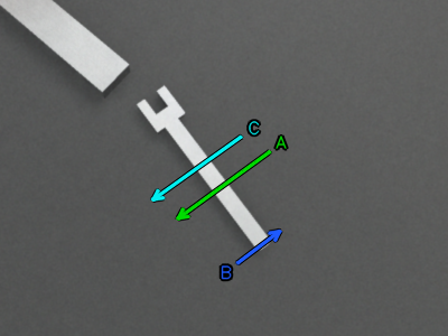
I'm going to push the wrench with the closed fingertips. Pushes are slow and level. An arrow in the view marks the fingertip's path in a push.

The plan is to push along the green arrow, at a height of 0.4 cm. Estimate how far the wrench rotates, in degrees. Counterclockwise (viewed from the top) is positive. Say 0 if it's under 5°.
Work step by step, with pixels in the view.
The push goes from (269, 152) to (178, 218).
In the view, it goes mostly left.
The center of mass is at (200, 162).
The push's line passes below the center of mass.
Pushing left, below the center of mass, turns it clockwise.
Answer: -39
